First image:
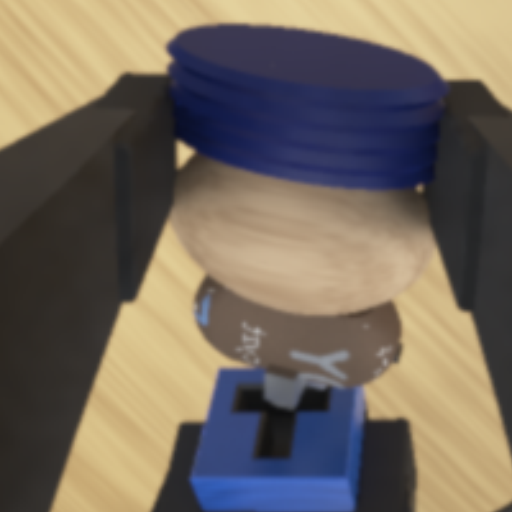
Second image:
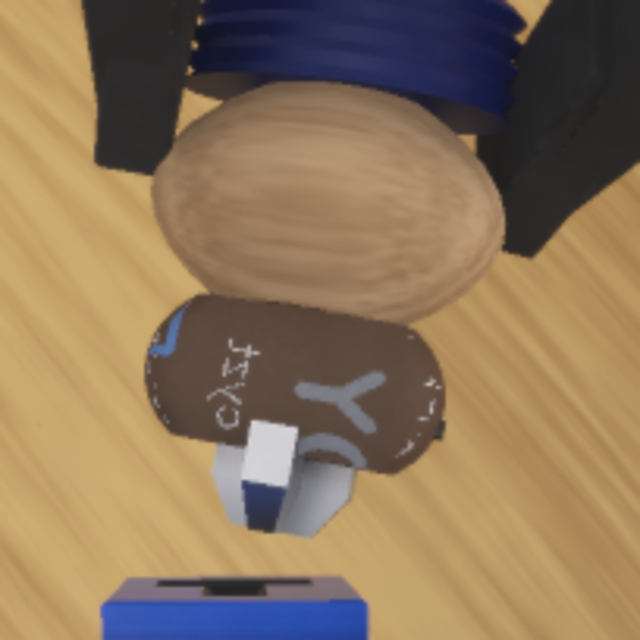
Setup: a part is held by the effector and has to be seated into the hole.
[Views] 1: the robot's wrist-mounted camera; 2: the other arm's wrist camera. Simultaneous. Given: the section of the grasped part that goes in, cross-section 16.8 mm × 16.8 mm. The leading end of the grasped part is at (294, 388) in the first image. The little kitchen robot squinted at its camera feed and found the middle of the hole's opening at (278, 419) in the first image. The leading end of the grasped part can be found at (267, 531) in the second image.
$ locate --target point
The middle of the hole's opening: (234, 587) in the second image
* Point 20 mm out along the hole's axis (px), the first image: (257, 345)
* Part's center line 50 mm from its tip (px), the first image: (300, 163)
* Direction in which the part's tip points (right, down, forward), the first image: [0.00, 0.88, 0.47]
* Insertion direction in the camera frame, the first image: [0.19, 0.88, 0.44]
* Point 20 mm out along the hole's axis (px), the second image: (233, 414)
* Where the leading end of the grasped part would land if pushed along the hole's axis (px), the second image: (267, 585)
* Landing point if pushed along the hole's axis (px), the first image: (300, 410)
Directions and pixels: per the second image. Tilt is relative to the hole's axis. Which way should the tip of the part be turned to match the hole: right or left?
Right
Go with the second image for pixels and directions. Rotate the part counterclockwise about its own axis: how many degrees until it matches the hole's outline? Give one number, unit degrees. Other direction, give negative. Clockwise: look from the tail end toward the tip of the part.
11
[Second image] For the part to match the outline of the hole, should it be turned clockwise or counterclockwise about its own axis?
Counterclockwise
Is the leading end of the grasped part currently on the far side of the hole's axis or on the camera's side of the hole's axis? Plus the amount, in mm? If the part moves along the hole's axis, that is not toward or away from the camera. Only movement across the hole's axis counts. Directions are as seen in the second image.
Far side, 2 mm
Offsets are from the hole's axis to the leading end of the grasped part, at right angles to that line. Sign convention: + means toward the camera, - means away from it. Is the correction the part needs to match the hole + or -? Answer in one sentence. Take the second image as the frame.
The correction is +.
